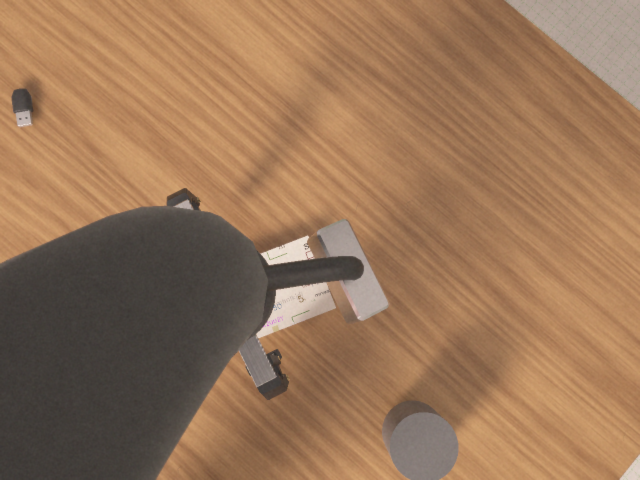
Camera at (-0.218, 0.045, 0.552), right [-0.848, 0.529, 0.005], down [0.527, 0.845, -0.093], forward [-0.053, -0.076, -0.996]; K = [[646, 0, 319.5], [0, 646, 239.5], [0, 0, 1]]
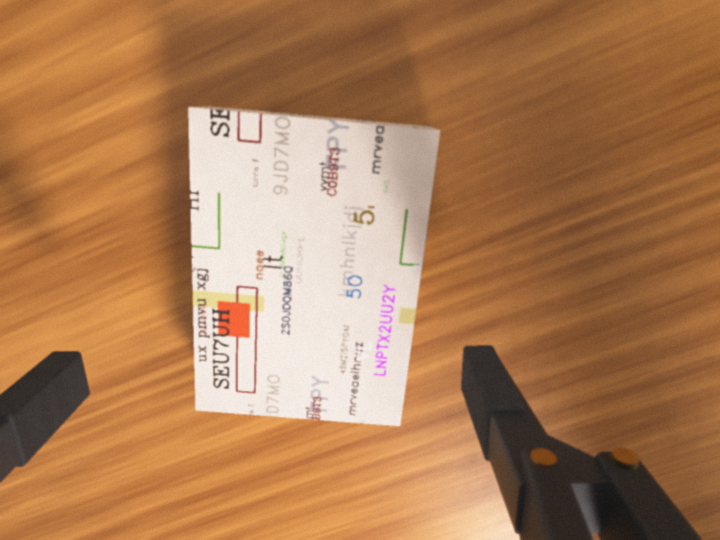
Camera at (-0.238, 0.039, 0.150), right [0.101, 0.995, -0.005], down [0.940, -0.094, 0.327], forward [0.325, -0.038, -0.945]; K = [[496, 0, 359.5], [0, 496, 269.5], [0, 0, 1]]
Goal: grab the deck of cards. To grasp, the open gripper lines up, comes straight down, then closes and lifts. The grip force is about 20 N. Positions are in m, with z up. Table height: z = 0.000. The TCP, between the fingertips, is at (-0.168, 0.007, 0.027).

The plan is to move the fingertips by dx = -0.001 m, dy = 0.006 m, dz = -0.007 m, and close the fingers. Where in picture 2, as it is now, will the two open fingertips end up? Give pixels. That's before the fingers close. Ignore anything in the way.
(116, 356) and (476, 351)

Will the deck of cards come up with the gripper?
No.

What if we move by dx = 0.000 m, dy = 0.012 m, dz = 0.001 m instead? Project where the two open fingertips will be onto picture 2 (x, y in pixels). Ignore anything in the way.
(127, 372) and (507, 367)

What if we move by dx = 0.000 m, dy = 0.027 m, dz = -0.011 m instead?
(194, 346) and (546, 341)

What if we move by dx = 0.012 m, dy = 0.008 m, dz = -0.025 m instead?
(159, 364) and (473, 359)
